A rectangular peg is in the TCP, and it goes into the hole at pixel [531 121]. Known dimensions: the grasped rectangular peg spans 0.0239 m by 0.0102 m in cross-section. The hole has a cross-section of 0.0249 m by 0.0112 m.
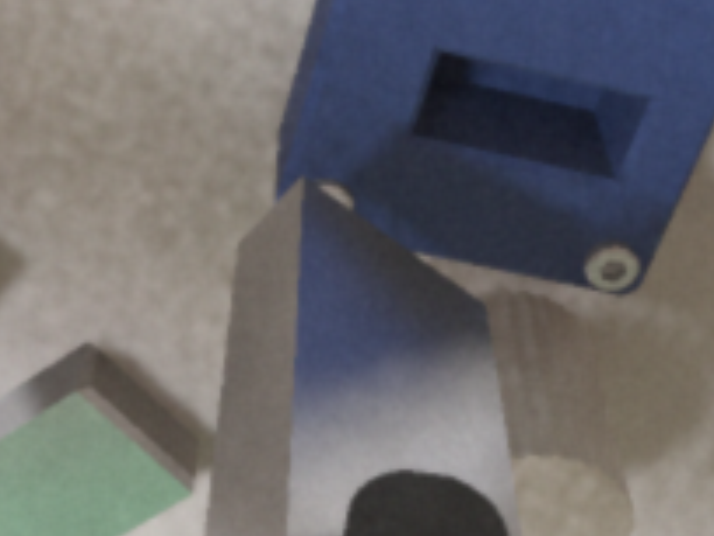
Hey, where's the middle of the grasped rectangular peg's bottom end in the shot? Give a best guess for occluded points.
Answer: (363, 267)

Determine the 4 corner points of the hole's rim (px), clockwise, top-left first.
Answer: (440, 54), (652, 104), (617, 185), (411, 139)

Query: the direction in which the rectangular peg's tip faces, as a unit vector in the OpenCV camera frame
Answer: [-0.03, -0.46, 0.89]

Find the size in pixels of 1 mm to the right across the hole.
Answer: 8.9

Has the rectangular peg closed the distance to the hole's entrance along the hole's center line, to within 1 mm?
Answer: no

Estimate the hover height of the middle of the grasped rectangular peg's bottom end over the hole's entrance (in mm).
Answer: 21

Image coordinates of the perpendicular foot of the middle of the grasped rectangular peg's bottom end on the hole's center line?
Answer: (558, 230)

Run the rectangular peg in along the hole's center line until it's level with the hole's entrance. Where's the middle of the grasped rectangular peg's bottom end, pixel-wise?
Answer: (359, 155)

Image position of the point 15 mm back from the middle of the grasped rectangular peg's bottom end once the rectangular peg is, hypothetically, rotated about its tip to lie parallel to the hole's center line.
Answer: (367, 366)

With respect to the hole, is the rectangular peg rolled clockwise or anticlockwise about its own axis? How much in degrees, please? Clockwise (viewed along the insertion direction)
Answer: 25° clockwise

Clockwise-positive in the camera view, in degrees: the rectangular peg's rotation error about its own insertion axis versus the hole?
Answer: 25°

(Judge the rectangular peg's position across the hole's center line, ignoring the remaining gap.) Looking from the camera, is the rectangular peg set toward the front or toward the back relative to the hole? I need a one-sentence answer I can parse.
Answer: It is set toward the back.

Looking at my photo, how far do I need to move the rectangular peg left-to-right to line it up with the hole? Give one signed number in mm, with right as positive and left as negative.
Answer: +20 mm

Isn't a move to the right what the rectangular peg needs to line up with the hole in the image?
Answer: Yes

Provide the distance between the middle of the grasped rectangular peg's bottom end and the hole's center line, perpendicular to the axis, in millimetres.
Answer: 20
